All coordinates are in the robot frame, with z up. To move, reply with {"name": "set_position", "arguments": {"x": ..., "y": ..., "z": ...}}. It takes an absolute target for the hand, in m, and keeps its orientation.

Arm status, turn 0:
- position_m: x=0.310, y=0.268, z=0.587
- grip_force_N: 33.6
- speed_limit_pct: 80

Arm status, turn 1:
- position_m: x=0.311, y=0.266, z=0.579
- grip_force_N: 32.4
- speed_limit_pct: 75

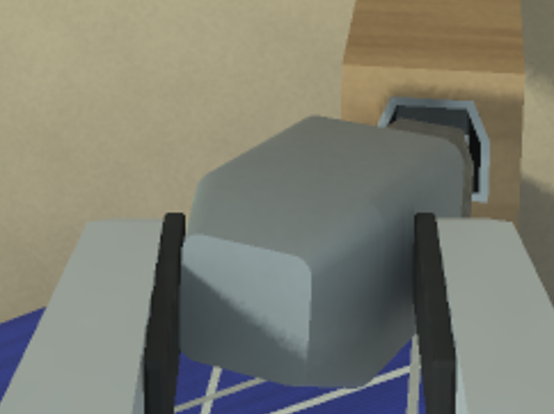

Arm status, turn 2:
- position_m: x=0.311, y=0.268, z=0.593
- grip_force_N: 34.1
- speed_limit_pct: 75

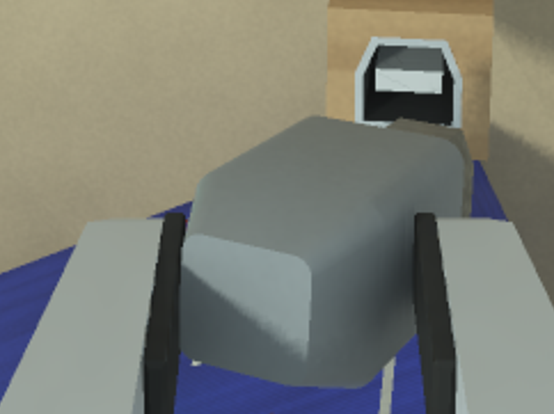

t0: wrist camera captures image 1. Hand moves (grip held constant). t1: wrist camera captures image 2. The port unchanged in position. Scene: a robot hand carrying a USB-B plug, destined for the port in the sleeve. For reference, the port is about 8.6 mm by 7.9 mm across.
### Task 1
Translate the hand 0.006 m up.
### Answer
{"name": "set_position", "arguments": {"x": 0.311, "y": 0.268, "z": 0.599}}

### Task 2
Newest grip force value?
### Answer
34.1 N

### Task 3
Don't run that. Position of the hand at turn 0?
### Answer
x=0.310, y=0.268, z=0.587

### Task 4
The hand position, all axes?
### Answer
x=0.311, y=0.268, z=0.593
